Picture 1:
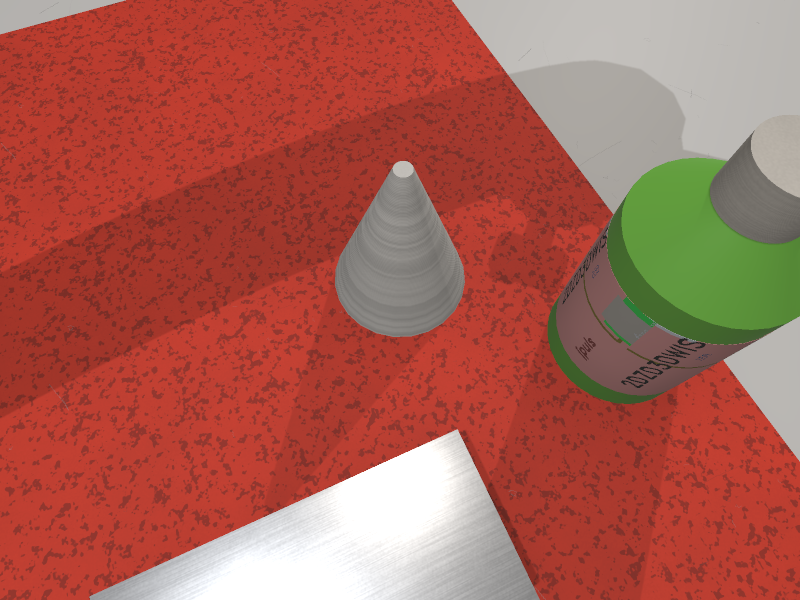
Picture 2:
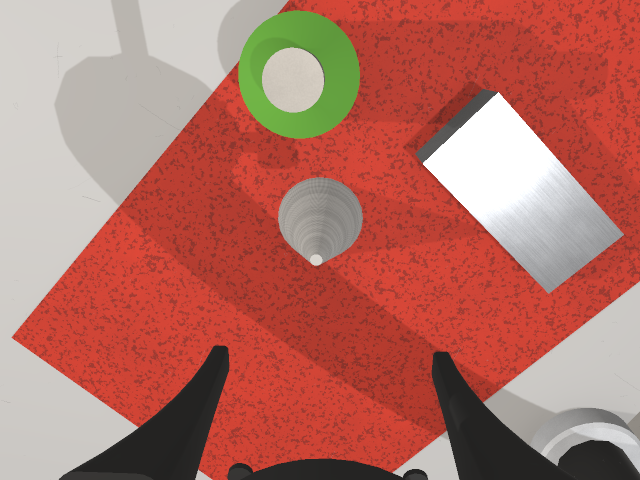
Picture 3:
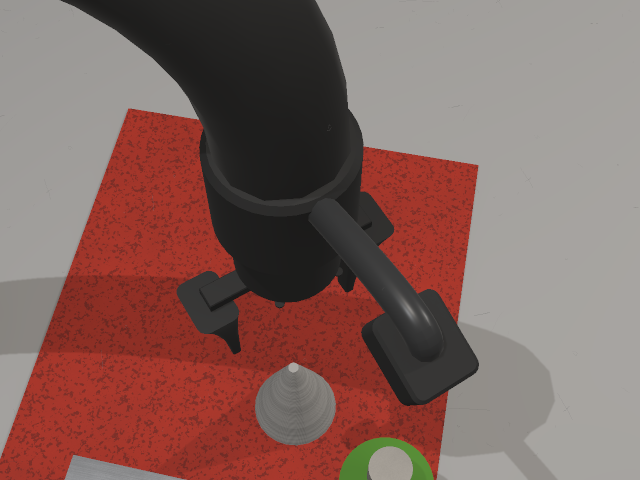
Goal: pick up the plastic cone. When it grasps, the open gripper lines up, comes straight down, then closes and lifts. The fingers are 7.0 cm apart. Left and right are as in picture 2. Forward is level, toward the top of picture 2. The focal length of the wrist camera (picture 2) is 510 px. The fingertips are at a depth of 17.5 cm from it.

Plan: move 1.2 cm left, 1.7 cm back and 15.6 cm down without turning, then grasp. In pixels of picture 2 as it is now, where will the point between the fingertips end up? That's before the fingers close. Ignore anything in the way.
[313, 245]

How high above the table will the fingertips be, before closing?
6.1 cm

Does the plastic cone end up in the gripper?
Yes.
